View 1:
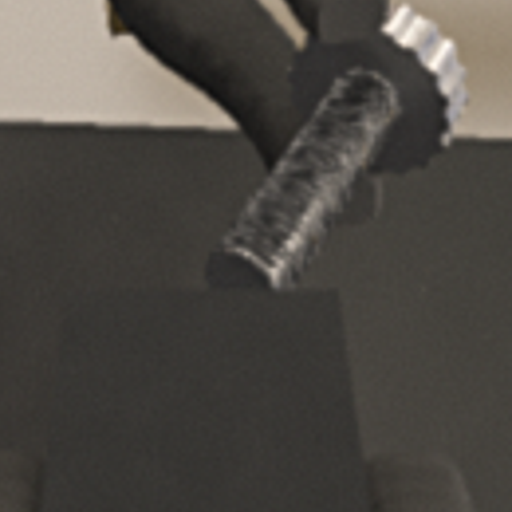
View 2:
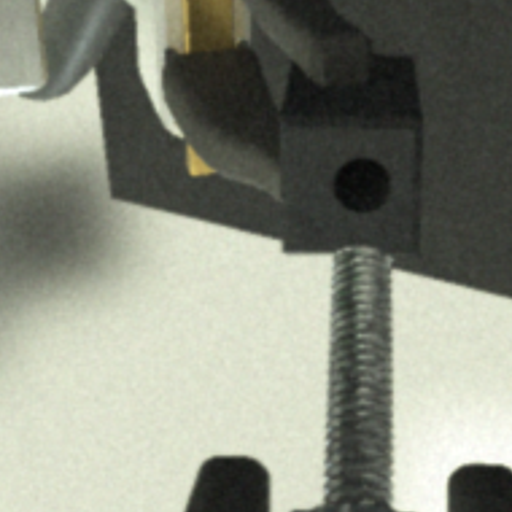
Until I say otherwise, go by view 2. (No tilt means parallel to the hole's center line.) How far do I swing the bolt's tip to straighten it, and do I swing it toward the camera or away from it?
27°, away from the camera

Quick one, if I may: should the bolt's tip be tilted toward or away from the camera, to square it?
Away

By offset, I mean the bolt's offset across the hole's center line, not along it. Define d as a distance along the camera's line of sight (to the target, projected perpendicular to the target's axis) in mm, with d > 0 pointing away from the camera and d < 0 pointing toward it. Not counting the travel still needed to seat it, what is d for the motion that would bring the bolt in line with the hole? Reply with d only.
-4.5
